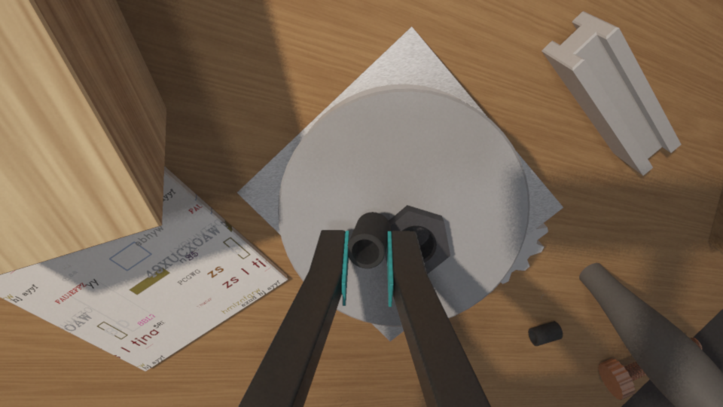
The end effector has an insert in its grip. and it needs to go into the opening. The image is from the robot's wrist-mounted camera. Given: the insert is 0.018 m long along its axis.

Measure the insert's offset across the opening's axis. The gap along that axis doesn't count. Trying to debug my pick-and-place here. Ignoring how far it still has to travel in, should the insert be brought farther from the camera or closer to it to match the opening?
Farther
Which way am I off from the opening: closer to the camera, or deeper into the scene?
Closer to the camera.
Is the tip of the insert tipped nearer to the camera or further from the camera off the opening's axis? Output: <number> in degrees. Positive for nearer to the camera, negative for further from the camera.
2
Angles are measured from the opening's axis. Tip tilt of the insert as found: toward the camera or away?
As found, the tip is tilted 2° toward the camera.
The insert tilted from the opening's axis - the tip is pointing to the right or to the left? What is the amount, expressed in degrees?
8 deg right
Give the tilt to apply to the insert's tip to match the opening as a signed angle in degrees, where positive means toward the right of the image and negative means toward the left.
-8°
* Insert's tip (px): (373, 228)
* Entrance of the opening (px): (415, 245)
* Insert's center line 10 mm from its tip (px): (369, 240)
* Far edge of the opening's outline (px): (417, 262)
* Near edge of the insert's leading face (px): (371, 211)
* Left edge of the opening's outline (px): (397, 247)
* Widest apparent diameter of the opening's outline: 37 px
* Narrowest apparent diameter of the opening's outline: 34 px
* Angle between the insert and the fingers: 17 deg
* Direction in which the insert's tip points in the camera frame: [0.16, -0.36, 0.92]
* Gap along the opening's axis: 4.2 mm
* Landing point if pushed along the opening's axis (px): (373, 223)
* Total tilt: 9 deg
